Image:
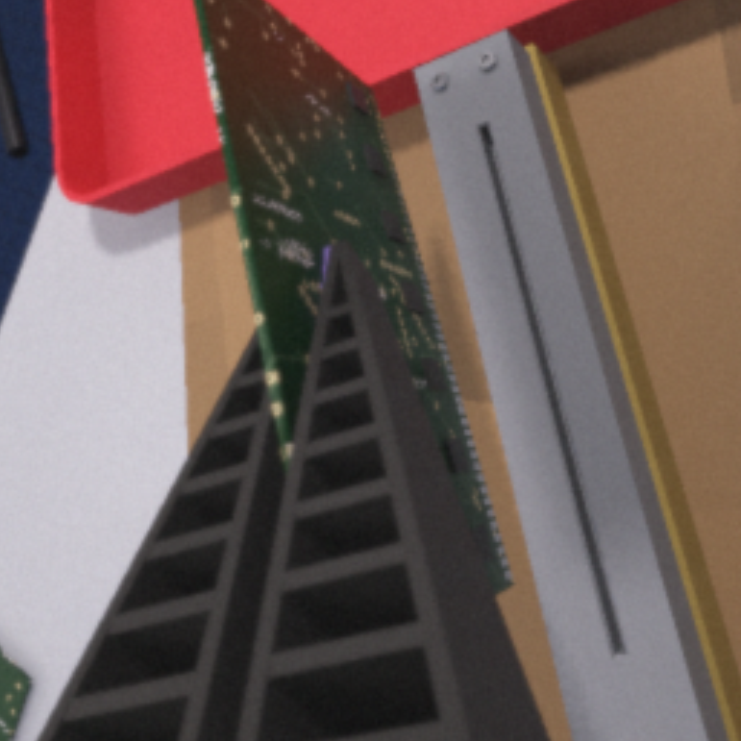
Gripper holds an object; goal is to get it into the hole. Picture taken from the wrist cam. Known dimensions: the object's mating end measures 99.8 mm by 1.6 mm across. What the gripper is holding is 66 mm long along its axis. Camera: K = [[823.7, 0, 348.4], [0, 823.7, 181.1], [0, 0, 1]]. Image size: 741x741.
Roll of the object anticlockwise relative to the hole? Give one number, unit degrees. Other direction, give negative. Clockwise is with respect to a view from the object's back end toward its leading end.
4

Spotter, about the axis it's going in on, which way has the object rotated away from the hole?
Counterclockwise

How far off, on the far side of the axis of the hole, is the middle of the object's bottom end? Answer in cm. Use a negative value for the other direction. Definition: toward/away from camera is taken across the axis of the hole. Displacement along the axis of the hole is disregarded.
2.0

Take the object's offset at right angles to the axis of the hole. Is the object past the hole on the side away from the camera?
Yes

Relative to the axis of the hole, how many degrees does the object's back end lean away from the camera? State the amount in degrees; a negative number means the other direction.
-4

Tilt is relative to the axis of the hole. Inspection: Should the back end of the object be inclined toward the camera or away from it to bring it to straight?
The back end should be inclined 4° away from the camera.

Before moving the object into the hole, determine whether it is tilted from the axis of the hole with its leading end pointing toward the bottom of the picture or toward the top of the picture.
Down

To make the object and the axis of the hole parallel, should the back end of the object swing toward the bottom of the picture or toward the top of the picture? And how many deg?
Down, 3°
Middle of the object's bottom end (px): (432, 308)
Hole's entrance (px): (544, 363)
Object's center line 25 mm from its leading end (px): (379, 291)
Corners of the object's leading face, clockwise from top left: (370, 102), (376, 99), (510, 567), (501, 569)
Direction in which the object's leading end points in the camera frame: [0.44, 0.25, 0.86]
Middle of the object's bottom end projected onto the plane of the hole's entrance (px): (453, 312)
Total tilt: 5°
